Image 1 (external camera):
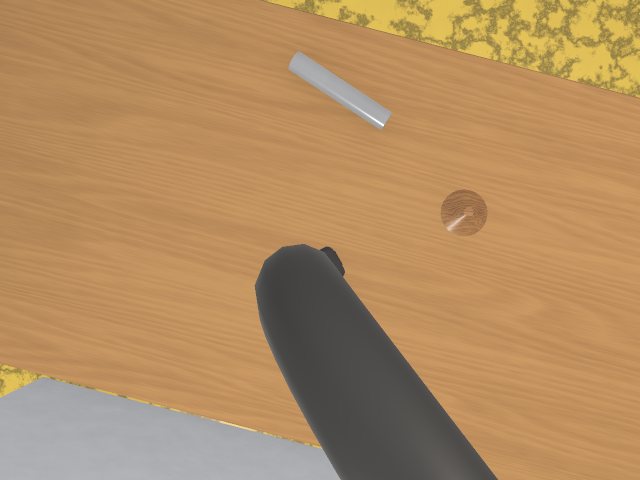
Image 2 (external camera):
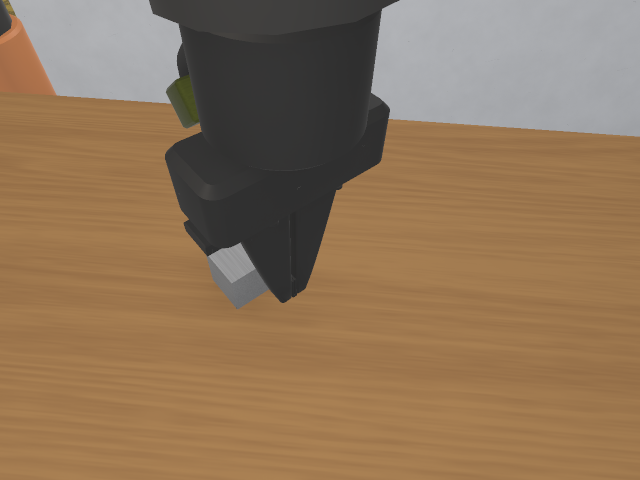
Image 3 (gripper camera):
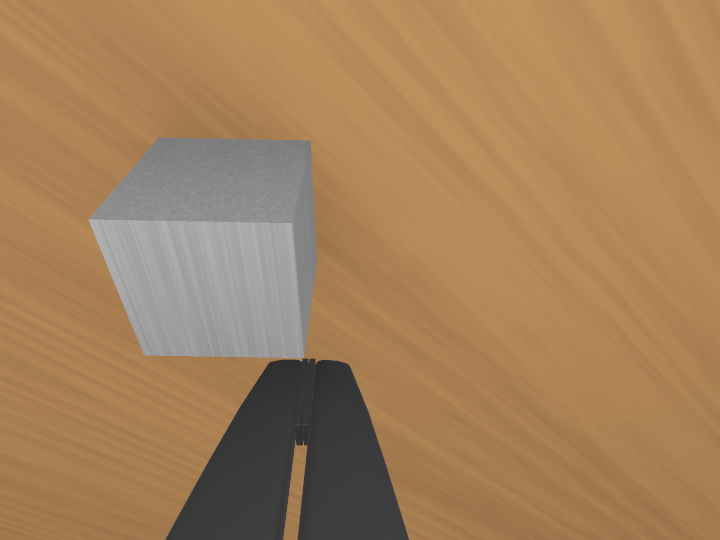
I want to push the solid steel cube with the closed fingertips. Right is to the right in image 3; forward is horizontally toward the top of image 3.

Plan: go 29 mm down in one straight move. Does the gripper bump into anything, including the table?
Yes.
